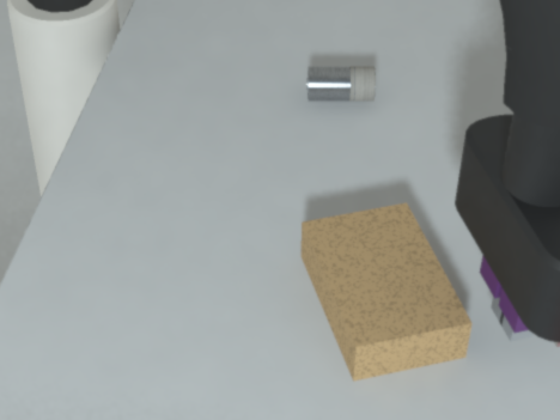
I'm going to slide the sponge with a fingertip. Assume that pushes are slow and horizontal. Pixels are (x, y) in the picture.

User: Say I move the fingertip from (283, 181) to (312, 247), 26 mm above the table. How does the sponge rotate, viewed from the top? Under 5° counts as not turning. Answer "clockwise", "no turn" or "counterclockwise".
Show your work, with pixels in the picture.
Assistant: In the picture, it goes mostly down.
The center of mass is at (381, 287). Projected to the push's height, it's at (382, 275).
The push's line passes left of the center of mass.
Pushing down, left of the center of mass, turns it counterclockwise.
Answer: counterclockwise
